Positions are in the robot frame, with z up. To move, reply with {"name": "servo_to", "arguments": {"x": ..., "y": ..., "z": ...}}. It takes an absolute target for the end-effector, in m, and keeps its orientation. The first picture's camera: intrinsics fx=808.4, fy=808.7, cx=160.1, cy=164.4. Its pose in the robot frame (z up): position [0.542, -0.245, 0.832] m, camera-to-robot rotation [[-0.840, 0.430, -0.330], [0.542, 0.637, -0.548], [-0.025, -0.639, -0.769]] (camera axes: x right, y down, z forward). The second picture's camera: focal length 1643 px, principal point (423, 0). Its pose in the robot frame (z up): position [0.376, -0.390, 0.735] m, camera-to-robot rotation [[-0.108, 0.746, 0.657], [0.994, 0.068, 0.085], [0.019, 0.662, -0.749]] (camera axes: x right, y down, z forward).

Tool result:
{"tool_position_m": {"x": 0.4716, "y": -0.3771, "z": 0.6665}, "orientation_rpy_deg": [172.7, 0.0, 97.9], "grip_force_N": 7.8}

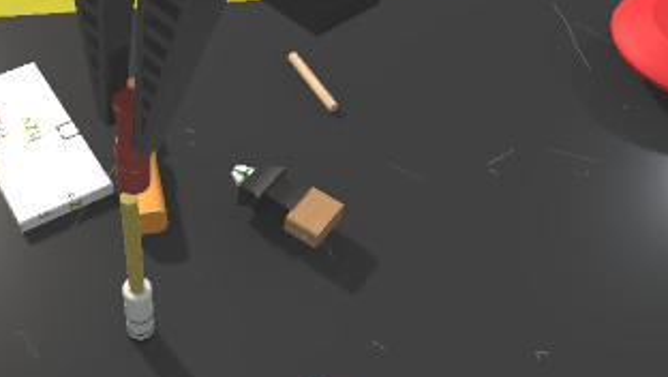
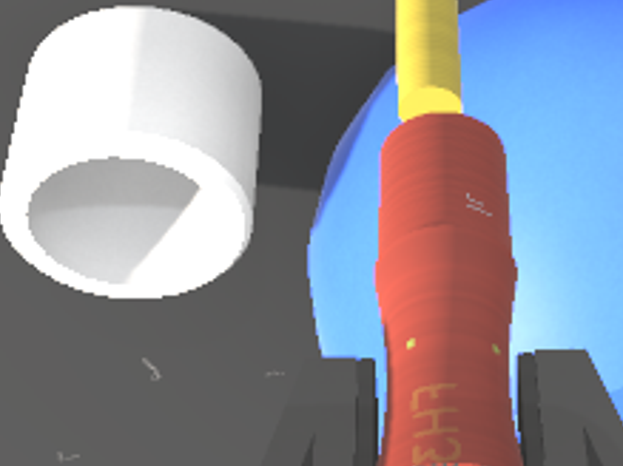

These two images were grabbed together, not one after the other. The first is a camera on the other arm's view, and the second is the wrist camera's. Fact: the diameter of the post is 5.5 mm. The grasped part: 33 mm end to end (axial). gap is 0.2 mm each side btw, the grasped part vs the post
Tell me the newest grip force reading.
7.8 N

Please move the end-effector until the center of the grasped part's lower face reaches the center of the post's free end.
{"name": "servo_to", "arguments": {"x": 0.4732, "y": -0.3778, "z": 0.6598}}
